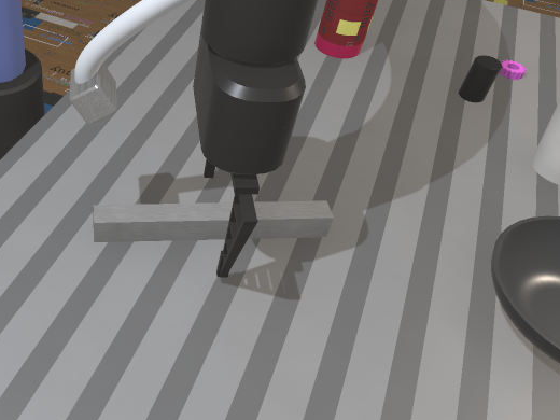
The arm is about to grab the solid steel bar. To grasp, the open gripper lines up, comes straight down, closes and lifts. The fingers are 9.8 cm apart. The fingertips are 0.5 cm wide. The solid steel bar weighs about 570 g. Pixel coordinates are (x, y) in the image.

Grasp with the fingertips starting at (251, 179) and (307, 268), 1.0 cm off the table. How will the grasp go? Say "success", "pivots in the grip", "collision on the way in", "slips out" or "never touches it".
pivots in the grip
